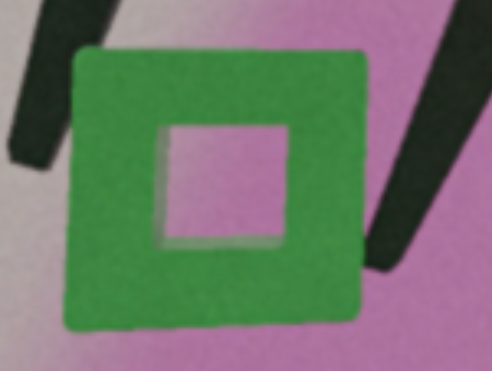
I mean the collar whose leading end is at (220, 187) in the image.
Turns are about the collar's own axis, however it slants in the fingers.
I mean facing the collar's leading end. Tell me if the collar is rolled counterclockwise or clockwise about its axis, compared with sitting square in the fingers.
Counterclockwise
